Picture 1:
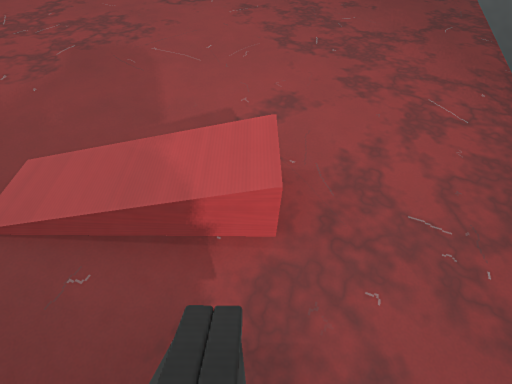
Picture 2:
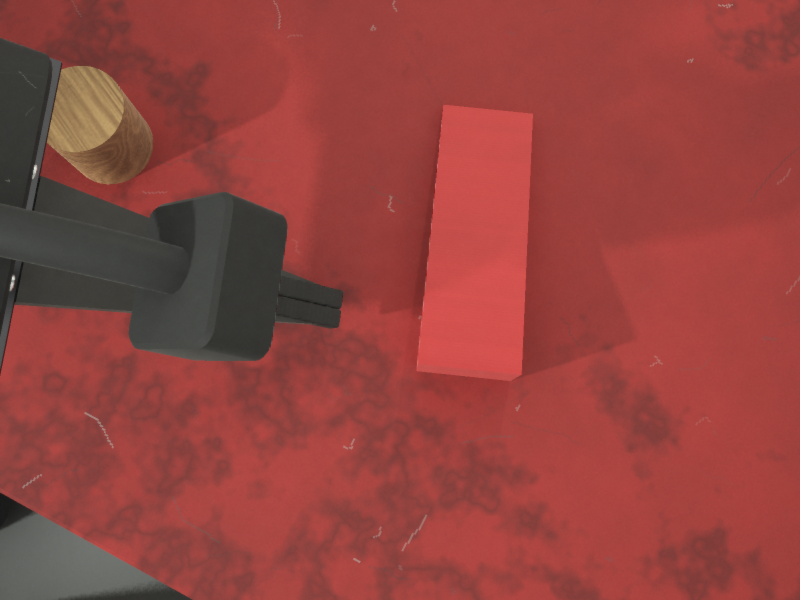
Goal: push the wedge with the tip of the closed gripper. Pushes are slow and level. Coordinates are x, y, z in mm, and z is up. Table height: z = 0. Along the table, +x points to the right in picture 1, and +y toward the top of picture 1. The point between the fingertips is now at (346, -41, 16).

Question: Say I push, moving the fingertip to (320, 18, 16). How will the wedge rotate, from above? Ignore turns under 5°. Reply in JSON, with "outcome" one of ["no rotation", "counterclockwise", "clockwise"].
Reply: {"outcome": "no rotation"}

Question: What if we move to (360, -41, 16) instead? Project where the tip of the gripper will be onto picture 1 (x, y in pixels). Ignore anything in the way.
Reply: (263, 317)
